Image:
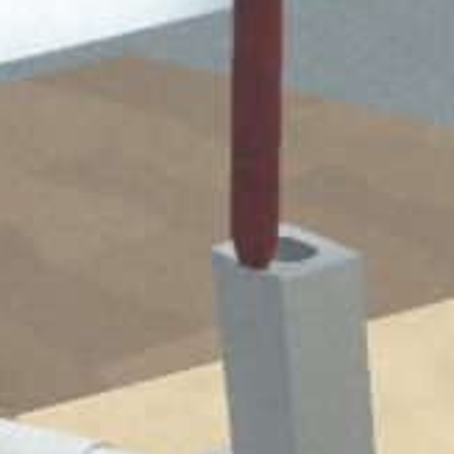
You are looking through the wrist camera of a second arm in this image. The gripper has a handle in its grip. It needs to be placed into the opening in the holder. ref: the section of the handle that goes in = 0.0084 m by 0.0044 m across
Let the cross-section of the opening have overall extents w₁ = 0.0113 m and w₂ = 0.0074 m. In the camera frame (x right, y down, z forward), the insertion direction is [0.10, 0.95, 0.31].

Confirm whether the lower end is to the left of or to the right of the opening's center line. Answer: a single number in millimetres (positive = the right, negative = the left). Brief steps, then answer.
Lower end at (253, 266), opening at (284, 249)
Gap along the axis ≈ 2.0 mm
Pushed straight in, it lands at (254, 279)
Its miss has a component of 32.2 px to the left
Scale that way ≈ 7.09 px/mm
Offset = 32.2 / 7.09 = 4.5 mm
Answer: -4.5

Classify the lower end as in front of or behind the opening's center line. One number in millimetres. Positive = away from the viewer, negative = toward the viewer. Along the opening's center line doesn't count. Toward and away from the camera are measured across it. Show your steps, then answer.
Lower end at (253, 266), opening at (284, 249)
Gap along the axis ≈ 2.0 mm
Pushed straight in, it lands at (254, 279)
Its miss has a component of 27.6 px toward the viewer
Scale that way ≈ 2.62 px/mm
Offset = 27.6 / 2.62 = 10.5 mm
Answer: -10.5

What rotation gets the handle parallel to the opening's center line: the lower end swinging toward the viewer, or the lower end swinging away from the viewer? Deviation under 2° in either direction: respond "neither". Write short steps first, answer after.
If it were straight, the handle would be seen about 68° from end-on
It's seen about 76° from end-on
Its upper end leans 76 - 68 = 8° away from the viewer, so its lower end points toward the viewer
Answer: Away

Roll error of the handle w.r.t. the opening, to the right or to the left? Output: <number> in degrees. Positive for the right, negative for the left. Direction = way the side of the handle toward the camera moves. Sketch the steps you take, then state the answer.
Across its lower end, its midline runs from (245, 267) to (261, 264)
Matched to the opening, that would run from (245, 267) to (261, 265)
So it's rolled about 1° to the right
Answer: 1

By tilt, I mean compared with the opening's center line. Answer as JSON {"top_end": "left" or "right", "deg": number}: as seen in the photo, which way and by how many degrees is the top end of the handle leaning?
{"top_end": "right", "deg": 6}

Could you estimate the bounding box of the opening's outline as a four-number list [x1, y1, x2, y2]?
[251, 236, 318, 262]

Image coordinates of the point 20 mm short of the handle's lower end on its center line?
(255, 121)

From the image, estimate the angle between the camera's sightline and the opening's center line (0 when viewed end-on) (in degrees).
69°

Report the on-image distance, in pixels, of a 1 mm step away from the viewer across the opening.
2.5

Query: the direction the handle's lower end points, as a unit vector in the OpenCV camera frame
[-0.01, 0.98, 0.18]

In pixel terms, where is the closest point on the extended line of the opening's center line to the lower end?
(283, 236)

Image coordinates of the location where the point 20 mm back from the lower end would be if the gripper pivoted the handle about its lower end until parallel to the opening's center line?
(240, 126)

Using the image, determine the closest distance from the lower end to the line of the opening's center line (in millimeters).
11.5 mm

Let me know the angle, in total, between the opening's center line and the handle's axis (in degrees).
10°
